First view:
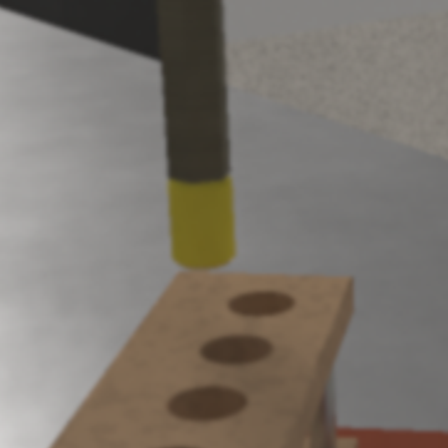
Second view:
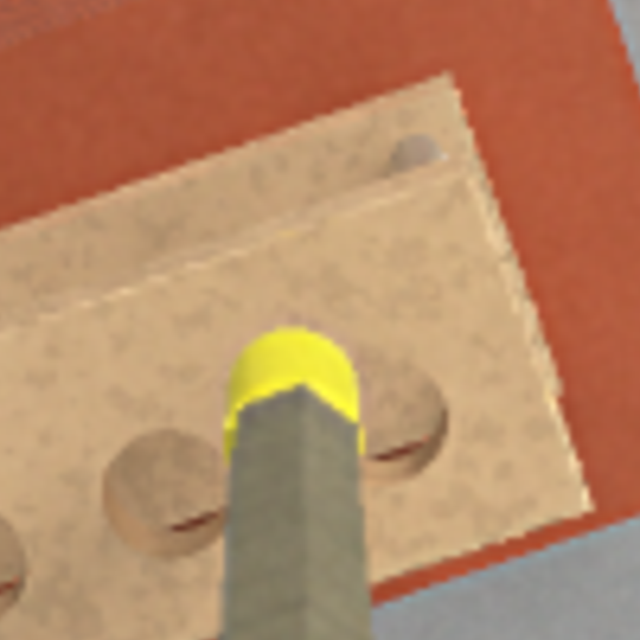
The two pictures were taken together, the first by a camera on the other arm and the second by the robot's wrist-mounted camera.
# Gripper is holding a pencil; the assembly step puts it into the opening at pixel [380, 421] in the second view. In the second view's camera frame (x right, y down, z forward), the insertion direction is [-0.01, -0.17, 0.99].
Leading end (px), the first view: (204, 261)
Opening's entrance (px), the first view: (261, 303)
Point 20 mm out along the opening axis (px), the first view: (256, 191)
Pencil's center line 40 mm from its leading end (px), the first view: (191, 21)
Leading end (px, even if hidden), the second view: (292, 388)
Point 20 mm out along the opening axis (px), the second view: (385, 504)
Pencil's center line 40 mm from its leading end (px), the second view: (293, 568)
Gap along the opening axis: 9 mm
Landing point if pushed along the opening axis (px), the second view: (293, 353)
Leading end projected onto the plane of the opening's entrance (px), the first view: (207, 313)
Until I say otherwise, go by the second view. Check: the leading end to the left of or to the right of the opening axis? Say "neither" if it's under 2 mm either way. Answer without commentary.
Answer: Left
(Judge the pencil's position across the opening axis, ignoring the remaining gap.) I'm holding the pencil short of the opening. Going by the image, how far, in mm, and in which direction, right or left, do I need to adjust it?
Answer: 7 mm, right
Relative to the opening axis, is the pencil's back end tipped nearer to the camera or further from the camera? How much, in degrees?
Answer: 0 degrees
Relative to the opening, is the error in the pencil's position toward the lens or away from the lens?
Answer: Toward the lens
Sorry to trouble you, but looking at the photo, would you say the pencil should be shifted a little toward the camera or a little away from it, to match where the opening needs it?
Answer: away
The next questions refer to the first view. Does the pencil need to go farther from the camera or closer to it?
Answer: Farther from the camera, by 3 mm.
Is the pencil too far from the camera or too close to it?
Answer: Too close to the camera, by 3 mm.
